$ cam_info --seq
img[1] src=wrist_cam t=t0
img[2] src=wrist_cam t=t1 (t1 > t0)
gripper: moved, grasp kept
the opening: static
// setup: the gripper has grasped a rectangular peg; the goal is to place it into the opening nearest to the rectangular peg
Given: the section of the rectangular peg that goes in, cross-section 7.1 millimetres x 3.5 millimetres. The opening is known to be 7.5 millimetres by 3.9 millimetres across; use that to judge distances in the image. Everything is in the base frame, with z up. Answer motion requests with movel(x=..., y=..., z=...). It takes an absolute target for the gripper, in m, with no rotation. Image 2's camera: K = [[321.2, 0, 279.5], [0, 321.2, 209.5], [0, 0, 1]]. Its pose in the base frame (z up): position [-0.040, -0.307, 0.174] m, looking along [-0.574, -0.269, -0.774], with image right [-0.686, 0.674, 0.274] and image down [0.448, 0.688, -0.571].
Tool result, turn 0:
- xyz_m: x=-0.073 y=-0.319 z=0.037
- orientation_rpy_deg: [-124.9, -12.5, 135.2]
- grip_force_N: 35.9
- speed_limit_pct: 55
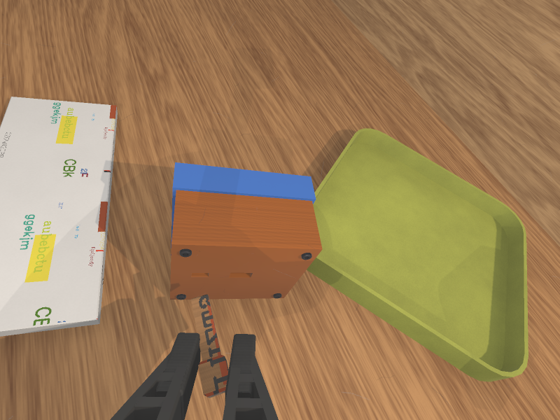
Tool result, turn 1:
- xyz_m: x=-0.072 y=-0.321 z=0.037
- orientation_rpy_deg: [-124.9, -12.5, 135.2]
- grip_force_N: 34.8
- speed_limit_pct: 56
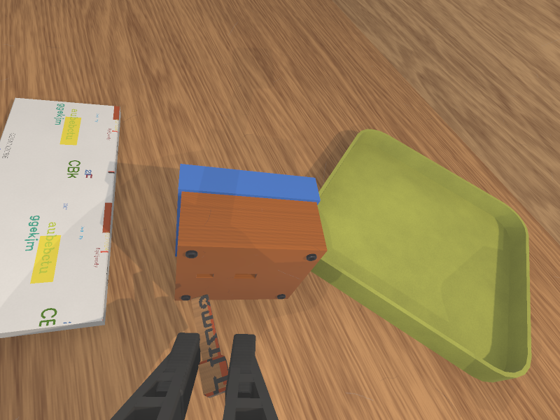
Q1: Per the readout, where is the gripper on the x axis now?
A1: -0.072 m

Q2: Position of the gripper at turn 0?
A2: x=-0.073 y=-0.319 z=0.037

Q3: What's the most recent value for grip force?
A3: 34.8 N
